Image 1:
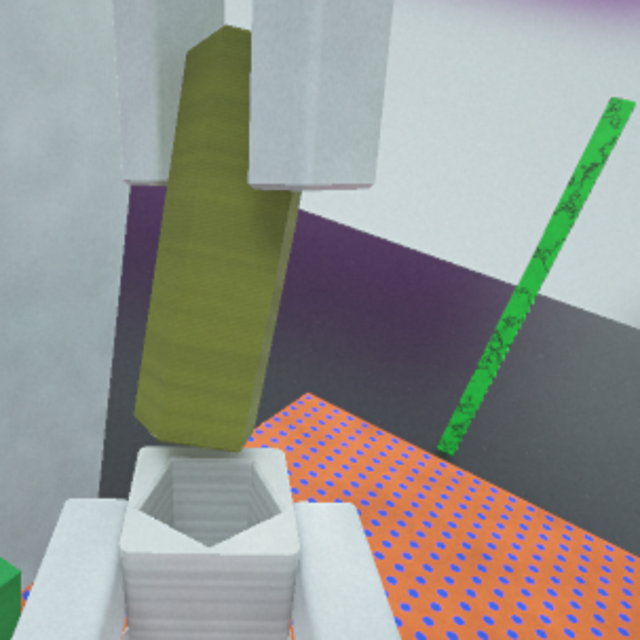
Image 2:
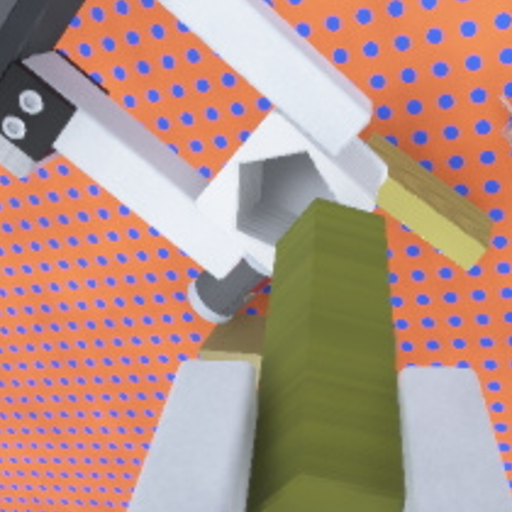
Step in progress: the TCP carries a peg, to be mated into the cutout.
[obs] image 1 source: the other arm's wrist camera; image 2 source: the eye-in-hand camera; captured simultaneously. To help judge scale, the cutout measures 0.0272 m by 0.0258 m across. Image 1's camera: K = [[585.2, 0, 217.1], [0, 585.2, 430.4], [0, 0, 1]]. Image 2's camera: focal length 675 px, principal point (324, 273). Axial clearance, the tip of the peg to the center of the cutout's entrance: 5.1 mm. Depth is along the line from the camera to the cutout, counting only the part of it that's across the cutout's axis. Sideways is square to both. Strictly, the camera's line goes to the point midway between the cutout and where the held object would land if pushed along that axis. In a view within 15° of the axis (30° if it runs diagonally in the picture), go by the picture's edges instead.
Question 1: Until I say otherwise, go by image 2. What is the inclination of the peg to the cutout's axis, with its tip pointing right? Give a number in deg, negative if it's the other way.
-13
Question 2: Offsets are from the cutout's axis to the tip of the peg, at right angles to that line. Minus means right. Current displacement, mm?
-14.9 mm
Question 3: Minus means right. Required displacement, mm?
14.9 mm
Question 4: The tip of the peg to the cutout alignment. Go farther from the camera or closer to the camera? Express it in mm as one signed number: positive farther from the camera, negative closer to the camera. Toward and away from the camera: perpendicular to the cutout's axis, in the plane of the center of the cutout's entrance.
-0.8
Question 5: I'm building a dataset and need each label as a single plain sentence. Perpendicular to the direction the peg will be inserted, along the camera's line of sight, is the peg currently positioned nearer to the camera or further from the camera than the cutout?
It is positioned further from the camera.
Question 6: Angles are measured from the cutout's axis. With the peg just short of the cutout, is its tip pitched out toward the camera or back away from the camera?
Out toward the camera
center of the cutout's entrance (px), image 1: (210, 493)
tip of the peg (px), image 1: (195, 431)
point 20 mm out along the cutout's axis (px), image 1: (212, 404)
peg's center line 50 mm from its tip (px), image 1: (239, 181)
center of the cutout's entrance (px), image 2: (283, 204)
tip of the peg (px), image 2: (335, 242)
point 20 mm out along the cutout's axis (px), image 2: (266, 232)
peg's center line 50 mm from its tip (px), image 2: (332, 415)
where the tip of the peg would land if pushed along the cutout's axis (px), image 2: (338, 234)
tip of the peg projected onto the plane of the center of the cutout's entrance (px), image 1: (195, 452)
